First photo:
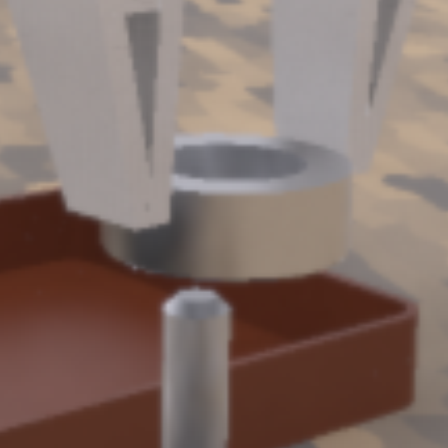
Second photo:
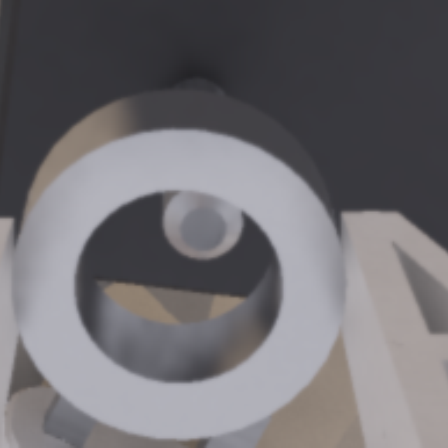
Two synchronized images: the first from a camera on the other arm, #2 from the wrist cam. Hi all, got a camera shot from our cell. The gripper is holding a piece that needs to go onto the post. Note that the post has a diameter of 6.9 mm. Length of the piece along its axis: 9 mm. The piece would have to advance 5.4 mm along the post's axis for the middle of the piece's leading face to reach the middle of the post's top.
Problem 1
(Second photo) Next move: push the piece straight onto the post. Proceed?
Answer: Yes. It's lined up and straight, so push it straight on.
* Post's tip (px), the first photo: (196, 295)
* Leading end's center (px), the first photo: (227, 245)
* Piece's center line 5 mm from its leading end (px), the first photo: (228, 198)
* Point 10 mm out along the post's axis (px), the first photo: (198, 202)
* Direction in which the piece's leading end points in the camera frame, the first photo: [-0.06, 0.96, 0.28]
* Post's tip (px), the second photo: (203, 229)
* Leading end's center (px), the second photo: (178, 235)
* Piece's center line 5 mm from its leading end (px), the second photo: (178, 263)
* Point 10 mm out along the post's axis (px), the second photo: (206, 285)
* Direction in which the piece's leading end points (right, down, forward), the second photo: [0.01, -0.19, 0.98]
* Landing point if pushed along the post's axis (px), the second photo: (178, 206)
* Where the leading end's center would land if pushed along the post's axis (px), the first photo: (226, 295)
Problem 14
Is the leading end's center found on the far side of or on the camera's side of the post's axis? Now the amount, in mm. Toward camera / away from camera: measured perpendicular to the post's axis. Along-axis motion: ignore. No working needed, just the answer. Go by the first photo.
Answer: 0.0 mm
